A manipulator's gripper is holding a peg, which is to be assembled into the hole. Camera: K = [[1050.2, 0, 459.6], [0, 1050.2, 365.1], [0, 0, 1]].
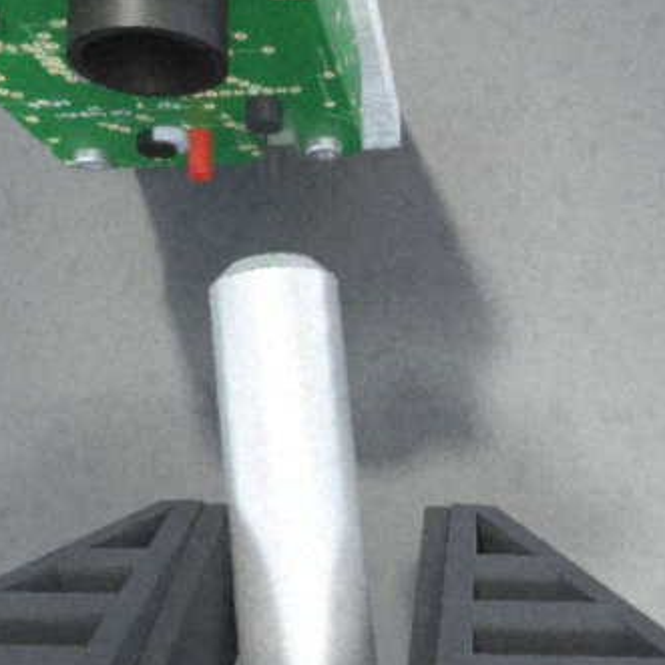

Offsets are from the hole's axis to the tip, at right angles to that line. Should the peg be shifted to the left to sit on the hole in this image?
Yes
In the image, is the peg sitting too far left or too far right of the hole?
Right
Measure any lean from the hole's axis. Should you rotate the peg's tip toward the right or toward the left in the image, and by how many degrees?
Toward the right, 5°
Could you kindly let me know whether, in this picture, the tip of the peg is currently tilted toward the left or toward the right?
The tip is tilted toward the left.
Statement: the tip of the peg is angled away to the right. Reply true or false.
false
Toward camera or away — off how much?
2.1 mm away from the camera.
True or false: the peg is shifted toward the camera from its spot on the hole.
False
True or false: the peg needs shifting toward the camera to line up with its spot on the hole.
True
